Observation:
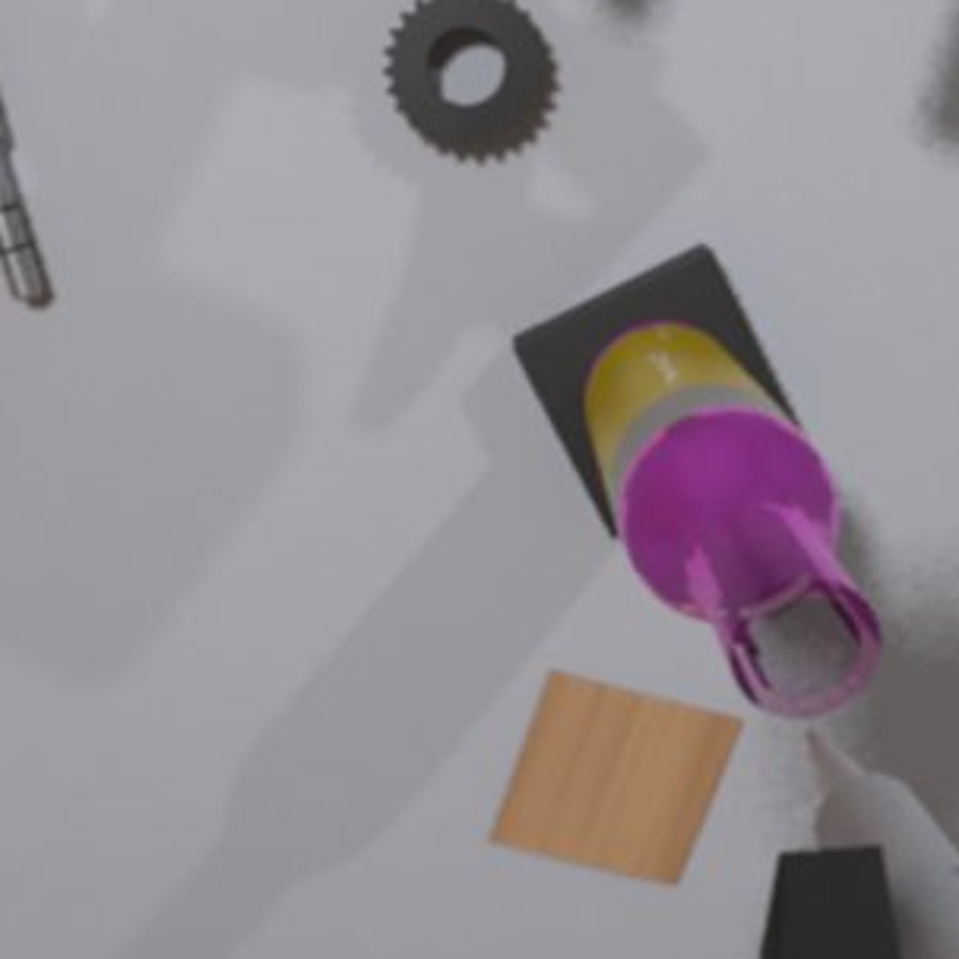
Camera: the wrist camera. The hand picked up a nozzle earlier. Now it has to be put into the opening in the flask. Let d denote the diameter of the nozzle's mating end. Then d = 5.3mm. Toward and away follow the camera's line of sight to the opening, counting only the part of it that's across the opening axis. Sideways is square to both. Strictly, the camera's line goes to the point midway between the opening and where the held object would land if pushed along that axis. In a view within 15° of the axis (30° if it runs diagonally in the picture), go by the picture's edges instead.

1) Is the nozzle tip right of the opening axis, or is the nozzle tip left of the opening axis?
Left

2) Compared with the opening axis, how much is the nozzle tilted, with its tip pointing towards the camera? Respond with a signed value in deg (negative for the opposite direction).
-10

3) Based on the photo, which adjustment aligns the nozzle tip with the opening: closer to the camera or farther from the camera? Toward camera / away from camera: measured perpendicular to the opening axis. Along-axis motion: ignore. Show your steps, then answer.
Tip at (810, 733), opening at (806, 650)
Gap along the axis ≈ 8.5 mm
Pushed straight in, it lands at (792, 697)
Its miss has a component of 35.2 px farther from the camera
Scale that way ≈ 9.23 px/mm
Offset = 35.2 / 9.23 = 3.8 mm
Final answer: Closer

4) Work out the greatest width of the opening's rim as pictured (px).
114 px

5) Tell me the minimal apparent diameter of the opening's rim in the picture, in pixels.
99 px

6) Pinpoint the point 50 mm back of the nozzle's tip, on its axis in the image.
(948, 950)

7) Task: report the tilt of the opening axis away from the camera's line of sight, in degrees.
25 degrees

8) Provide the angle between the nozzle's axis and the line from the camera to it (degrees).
18 degrees

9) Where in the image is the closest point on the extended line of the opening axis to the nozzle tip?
(826, 684)

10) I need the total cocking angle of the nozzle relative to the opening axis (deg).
11 degrees
